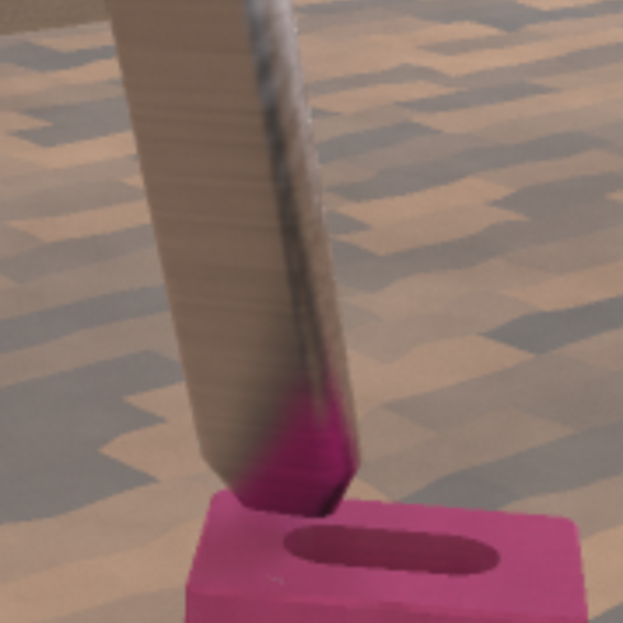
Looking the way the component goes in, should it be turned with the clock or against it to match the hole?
Against it
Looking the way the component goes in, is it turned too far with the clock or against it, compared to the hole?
With it
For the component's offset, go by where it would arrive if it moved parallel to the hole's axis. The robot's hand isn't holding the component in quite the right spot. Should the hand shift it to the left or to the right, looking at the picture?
It should shift it to the right.
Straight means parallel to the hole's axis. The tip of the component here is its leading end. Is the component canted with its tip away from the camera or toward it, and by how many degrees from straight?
Tip away from the camera, 11°
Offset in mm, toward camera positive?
-3.0 mm
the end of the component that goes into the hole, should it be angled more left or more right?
left
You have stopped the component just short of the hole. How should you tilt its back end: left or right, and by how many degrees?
Right, 12°
